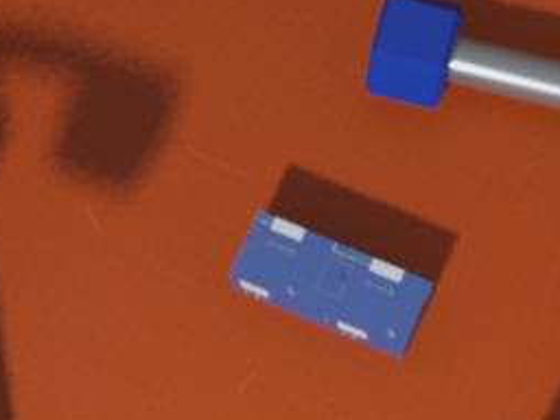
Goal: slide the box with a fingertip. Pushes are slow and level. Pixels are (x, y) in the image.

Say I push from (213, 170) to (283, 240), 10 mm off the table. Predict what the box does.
It slides along with almost no turn.
